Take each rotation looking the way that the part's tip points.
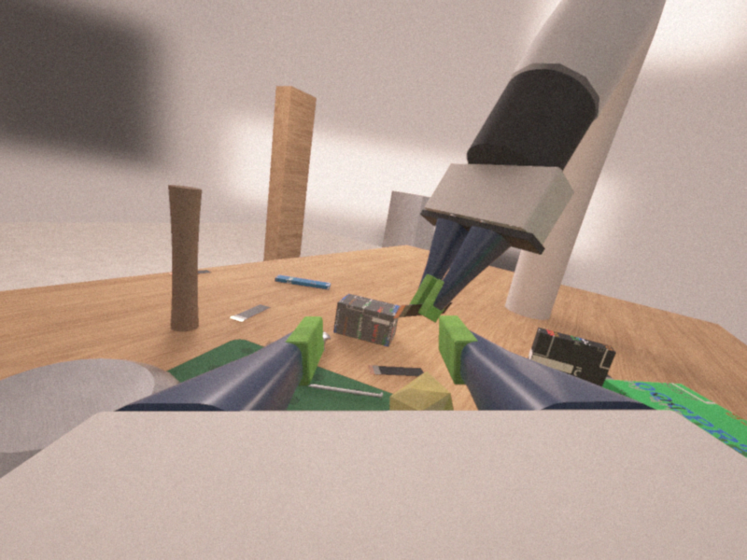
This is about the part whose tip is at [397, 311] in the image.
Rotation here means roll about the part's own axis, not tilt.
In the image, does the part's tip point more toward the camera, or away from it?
Toward
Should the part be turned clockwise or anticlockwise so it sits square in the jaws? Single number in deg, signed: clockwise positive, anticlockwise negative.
+27
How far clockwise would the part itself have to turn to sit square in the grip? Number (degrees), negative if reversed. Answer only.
+27
